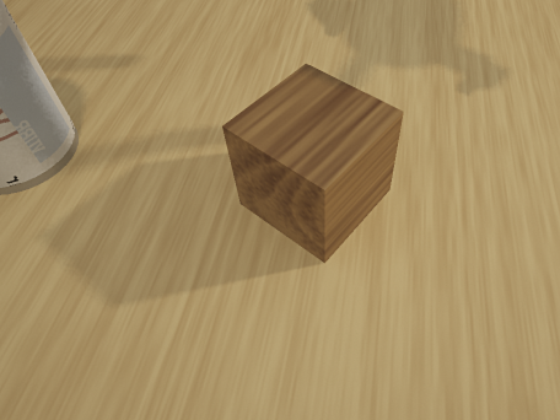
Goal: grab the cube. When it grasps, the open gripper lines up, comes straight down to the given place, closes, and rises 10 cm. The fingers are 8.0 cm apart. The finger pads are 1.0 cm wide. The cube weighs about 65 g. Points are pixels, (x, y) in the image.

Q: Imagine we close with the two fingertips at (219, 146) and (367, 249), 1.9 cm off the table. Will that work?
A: Yes.
